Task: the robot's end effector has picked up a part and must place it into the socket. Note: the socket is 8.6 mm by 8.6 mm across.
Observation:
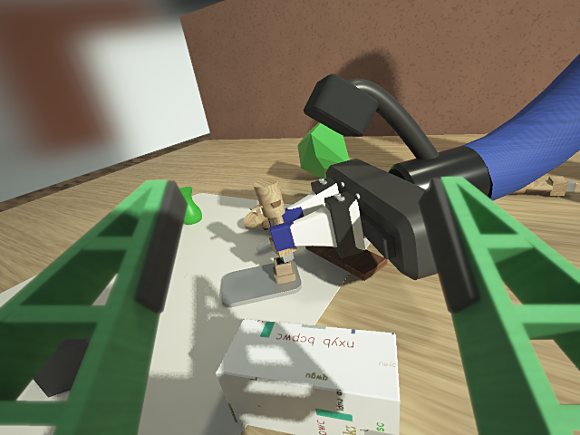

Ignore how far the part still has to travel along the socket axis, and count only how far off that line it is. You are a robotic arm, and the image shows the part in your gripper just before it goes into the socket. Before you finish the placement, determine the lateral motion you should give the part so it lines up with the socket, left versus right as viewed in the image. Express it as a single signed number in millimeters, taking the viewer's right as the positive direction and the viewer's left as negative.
-4.2 mm
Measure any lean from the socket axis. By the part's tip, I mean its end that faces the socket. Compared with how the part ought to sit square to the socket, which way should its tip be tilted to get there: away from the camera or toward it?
Away from the camera
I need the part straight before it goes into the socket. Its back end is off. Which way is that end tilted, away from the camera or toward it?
Away from the camera.
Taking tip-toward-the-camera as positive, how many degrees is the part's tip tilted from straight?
5 degrees
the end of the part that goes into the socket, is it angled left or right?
right
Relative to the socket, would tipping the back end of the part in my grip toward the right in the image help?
Yes
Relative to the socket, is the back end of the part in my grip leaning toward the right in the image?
No
